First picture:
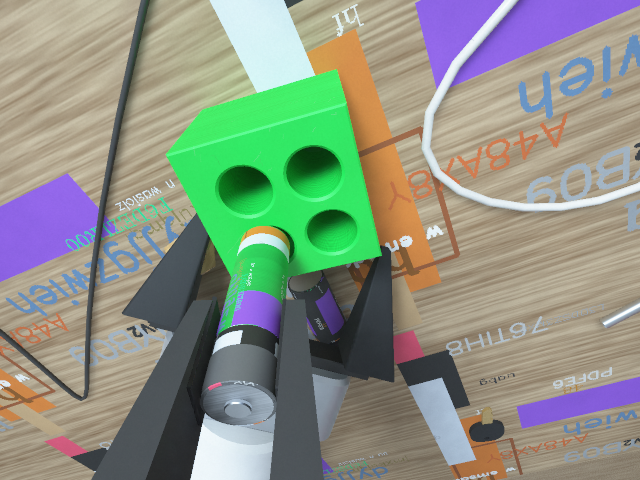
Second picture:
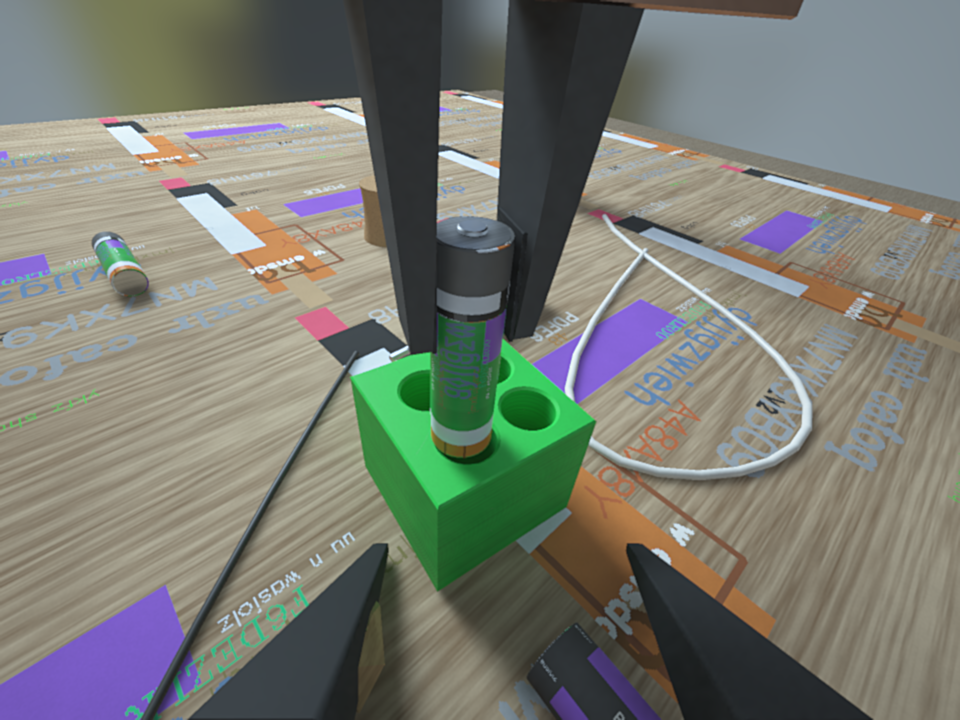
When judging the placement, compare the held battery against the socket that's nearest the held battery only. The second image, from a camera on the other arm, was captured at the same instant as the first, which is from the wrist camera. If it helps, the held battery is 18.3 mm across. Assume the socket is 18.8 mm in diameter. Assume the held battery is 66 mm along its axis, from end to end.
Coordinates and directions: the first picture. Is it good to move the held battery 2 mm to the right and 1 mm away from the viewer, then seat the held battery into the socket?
Yes. It's already straight, so go ahead.
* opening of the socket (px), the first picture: (269, 248)
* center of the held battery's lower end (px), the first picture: (265, 245)
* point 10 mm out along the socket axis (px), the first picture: (267, 264)
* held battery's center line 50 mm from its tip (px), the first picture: (247, 353)
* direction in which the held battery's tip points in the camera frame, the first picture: [-0.02, -0.57, 0.82]
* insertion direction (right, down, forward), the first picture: [-0.02, -0.57, 0.82]
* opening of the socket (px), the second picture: (467, 437)
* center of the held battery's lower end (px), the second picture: (460, 434)
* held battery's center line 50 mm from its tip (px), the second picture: (468, 292)
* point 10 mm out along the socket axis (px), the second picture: (468, 414)
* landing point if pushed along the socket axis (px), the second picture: (460, 434)
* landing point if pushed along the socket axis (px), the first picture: (265, 245)
